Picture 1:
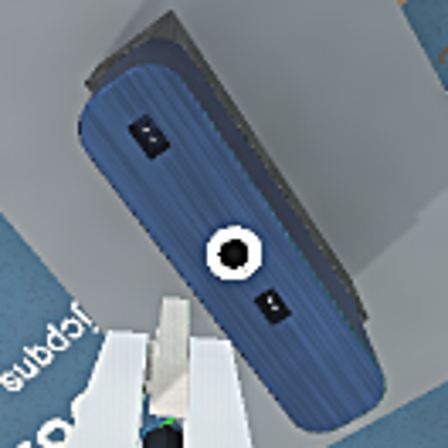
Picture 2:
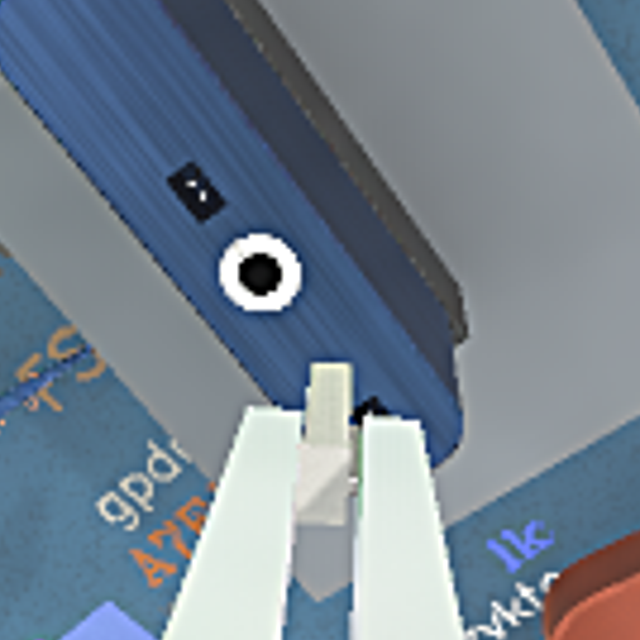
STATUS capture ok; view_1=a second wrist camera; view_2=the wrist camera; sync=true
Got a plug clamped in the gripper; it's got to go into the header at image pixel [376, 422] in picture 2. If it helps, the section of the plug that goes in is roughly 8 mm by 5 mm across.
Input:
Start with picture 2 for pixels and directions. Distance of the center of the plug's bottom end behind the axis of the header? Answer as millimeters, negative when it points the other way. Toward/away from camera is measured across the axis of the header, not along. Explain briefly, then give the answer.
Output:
Picture 2: tip at (329, 391), header at (376, 422)
Picture 1: tip at (174, 318), header at (149, 136)
Let g be the gap along the axis, d the offset away from picture 2's camera, and s the offset to the right in picture 2
s ≈ -6.9 mm
In picture 2 it looks -4.0 mm out along the axis: 0.45 g + 0.89 d + 0.04 s = -4.0
In picture 1 it looks 29.4 mm out along the axis: 0.23 g - 0.95 d + 0.21 s = 29.4
Solving: g = 37.8 mm, d = -23.3 mm
So: -23.3
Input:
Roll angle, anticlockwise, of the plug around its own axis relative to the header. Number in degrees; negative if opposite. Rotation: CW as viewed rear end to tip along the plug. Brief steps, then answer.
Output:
Across its tip, its midline runs from (309, 389) to (349, 392)
Matched to the header, that would run from (313, 401) to (345, 380)
So it's rolled about 40° clockwise
So: -40
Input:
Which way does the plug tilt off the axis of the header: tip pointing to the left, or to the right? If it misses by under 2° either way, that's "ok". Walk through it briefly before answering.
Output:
Tip at (329, 391)
20 mm back along its center line: (324, 463)
If it were straight, that would be at (323, 466)
The difference has a component of 1.1 px to the right
At about 8.93 px/mm, that's 1.1 / 8.93 = 0.1 mm
Its rear end leans asin(0.1 / 20) = 0° that way
So: ok
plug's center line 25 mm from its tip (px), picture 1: (169, 389)
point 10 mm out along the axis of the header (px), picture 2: (376, 450)
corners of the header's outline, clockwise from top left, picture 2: (347, 412), (375, 394), (404, 432), (377, 449)
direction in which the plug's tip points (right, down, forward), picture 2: [0.01, -0.45, 0.89]
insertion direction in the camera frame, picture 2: [0.01, -0.47, 0.88]
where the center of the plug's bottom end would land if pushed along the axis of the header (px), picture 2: (338, 287)
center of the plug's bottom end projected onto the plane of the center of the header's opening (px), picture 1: (179, 244)
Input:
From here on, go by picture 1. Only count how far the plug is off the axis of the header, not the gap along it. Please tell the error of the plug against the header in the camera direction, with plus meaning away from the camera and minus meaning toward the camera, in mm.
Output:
+22.5 mm
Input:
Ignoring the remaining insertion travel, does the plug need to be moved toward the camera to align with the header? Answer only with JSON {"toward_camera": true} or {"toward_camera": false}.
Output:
{"toward_camera": true}
